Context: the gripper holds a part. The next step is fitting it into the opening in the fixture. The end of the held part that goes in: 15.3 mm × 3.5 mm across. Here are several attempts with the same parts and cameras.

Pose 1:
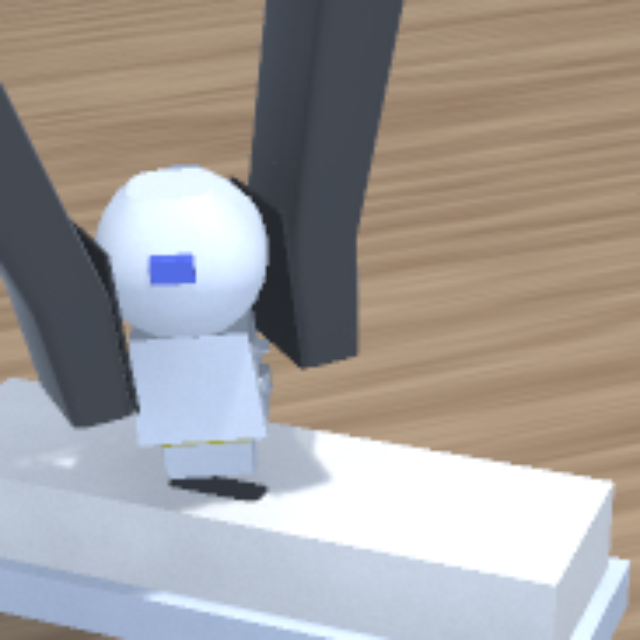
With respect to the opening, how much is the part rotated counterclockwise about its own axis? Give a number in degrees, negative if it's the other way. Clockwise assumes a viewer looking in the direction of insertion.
23
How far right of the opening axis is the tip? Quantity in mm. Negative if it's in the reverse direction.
-0.6

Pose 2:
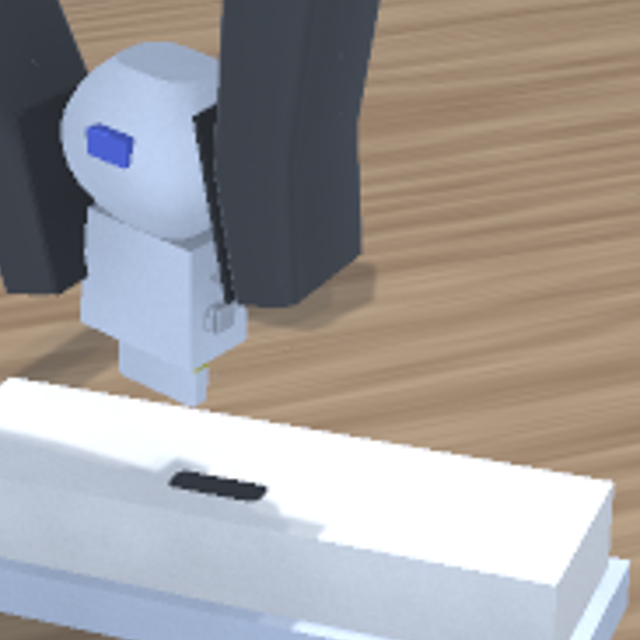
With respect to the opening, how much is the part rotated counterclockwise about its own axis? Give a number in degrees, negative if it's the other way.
-12
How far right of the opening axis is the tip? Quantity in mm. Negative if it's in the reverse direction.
-6.9

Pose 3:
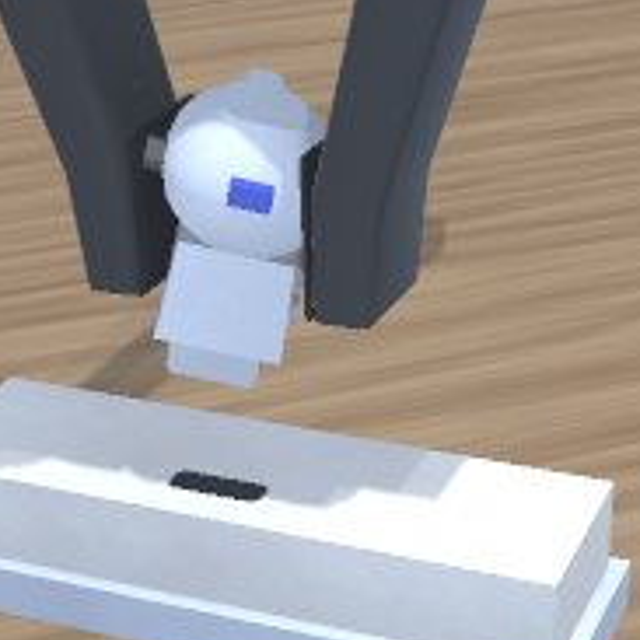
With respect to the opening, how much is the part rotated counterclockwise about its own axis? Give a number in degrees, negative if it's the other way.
22
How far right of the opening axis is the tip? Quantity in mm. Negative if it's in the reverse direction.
0.9

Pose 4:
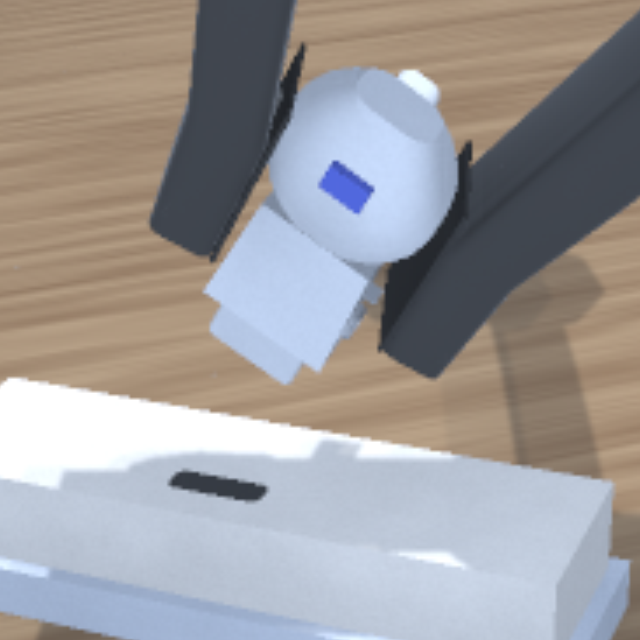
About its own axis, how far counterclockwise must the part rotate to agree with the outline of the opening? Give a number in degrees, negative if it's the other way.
-5
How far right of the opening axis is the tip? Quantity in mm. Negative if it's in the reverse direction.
7.5
